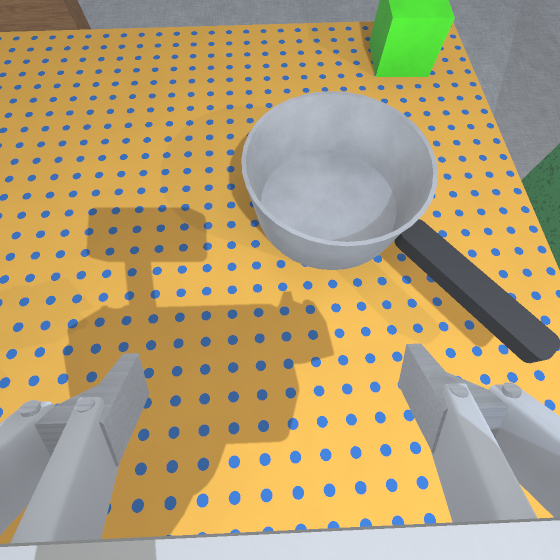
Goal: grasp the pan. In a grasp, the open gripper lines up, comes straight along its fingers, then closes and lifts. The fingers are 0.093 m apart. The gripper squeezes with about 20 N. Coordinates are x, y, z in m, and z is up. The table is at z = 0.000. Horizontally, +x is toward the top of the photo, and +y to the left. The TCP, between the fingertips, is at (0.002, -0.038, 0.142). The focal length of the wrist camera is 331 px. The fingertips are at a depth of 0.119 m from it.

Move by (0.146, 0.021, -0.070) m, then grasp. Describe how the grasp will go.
The fingers miss it, and close on air.

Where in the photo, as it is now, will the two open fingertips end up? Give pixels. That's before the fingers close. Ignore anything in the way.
(181, 177) and (310, 174)

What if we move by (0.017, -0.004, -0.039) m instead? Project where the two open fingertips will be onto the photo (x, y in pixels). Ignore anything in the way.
(188, 346) and (378, 340)

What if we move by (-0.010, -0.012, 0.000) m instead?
(174, 404) and (439, 394)

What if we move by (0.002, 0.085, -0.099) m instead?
(66, 390) and (214, 384)

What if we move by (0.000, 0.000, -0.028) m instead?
(167, 381) and (380, 374)
